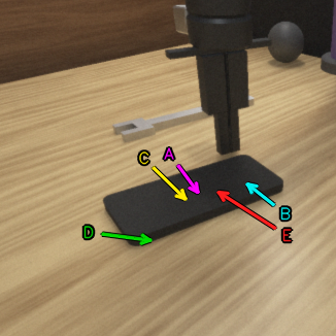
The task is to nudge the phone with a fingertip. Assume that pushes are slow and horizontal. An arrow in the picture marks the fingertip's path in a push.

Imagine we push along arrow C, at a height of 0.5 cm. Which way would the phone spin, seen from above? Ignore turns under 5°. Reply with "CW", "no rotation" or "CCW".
CCW
